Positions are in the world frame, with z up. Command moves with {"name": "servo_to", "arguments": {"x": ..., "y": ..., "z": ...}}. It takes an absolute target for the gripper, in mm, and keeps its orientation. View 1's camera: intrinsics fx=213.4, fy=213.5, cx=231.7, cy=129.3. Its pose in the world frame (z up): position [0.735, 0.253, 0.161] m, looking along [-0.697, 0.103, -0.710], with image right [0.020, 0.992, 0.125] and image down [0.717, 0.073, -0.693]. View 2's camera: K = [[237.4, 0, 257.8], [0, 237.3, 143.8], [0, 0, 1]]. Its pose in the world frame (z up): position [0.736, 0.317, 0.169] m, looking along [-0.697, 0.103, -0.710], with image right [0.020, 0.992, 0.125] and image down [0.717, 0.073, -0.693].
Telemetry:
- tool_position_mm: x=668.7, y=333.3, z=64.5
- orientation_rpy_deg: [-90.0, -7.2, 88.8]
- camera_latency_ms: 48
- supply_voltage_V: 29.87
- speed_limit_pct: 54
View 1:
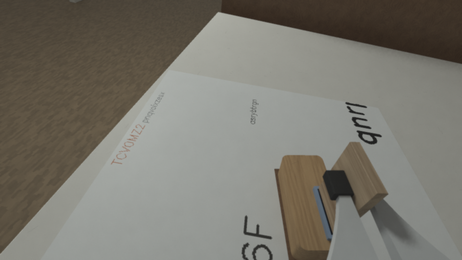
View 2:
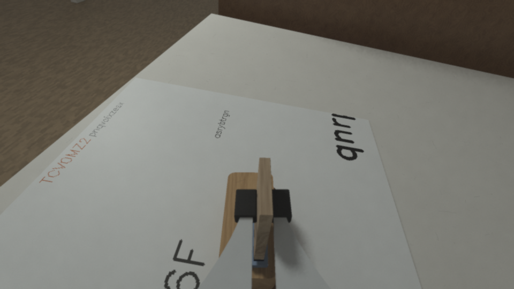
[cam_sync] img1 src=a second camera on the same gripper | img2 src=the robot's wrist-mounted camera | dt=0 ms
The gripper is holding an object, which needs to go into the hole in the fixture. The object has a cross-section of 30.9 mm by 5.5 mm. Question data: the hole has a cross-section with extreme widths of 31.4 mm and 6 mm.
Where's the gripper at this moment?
x=668.7, y=333.3, z=64.5
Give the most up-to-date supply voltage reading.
29.87 V
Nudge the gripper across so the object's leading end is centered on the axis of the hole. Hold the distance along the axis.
{"name": "servo_to", "arguments": {"x": 668.8, "y": 333.3, "z": 64.5}}
